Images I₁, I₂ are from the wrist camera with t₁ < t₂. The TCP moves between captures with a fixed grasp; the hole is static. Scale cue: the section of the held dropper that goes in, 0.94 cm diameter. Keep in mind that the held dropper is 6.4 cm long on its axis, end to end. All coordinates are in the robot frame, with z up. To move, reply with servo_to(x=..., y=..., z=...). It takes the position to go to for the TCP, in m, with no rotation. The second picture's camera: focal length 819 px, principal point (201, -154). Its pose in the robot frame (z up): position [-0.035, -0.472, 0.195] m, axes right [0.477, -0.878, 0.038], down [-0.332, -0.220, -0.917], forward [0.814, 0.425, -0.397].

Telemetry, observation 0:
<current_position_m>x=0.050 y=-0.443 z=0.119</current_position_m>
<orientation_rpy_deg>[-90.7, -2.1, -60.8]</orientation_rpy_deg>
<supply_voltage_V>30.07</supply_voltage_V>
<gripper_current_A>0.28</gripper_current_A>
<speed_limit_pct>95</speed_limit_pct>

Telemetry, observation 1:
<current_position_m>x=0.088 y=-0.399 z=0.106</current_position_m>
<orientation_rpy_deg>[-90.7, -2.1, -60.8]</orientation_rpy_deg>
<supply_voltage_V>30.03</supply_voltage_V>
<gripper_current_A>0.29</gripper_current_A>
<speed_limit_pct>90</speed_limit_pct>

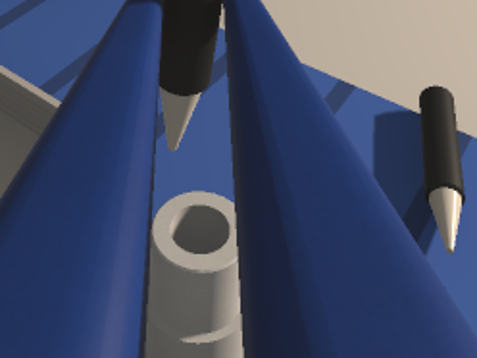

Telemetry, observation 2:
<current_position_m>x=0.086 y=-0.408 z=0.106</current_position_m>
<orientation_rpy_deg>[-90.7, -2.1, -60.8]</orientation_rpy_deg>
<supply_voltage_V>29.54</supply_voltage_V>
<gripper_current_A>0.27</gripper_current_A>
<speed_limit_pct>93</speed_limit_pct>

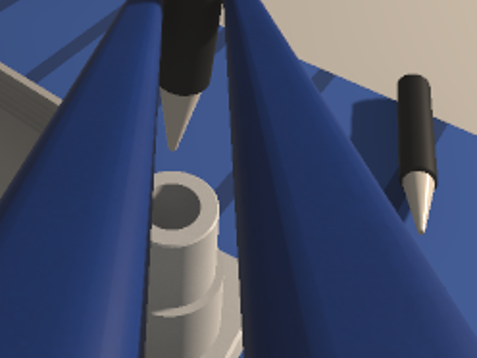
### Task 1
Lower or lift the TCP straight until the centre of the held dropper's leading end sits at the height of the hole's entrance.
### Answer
servo_to(x=0.086, y=-0.408, z=0.083)
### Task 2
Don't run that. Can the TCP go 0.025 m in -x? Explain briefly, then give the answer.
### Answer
Now at x=0.086 y=-0.408 z=0.106
Move by x=-0.025 y=0.000 z=0.000
x: 0.086 - 0.025 = 0.061
y: -0.408 + 0.000 = -0.408
z: 0.106 + 0.000 = 0.106
Final answer: servo_to(x=0.061, y=-0.408, z=0.106)
